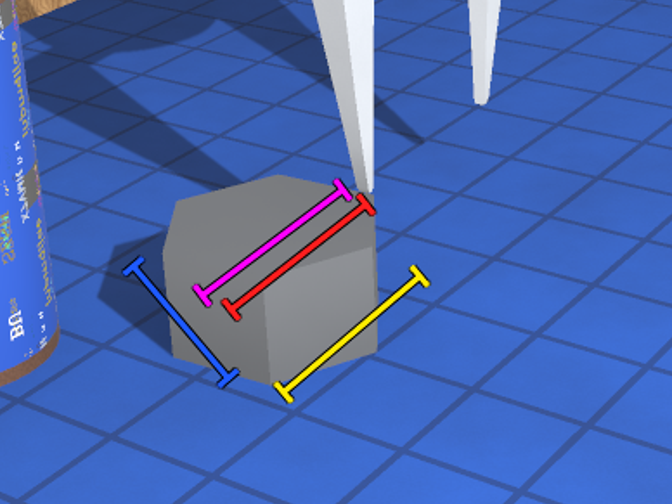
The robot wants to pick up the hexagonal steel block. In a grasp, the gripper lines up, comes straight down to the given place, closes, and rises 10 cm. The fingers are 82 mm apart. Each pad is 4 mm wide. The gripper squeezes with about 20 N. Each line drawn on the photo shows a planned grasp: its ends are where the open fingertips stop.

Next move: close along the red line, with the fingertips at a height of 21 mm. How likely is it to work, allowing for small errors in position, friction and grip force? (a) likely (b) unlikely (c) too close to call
b
